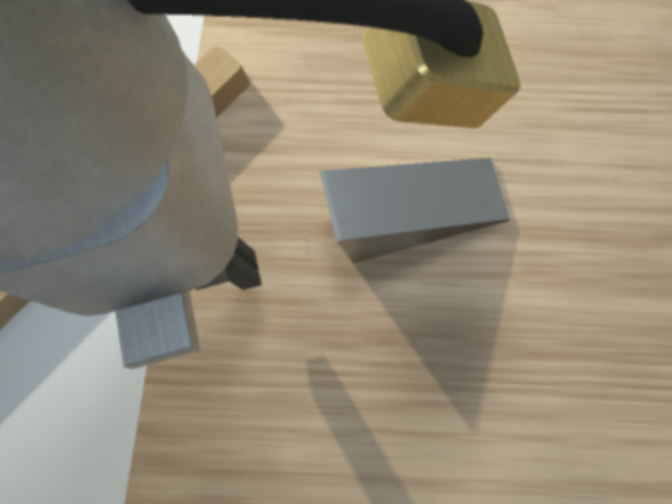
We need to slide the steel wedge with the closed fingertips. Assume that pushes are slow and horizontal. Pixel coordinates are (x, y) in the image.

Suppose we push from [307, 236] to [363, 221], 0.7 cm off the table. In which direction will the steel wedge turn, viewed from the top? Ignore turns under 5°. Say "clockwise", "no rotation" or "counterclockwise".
no rotation

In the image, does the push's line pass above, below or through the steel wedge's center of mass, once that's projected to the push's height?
Through it

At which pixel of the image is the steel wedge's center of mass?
[398, 207]
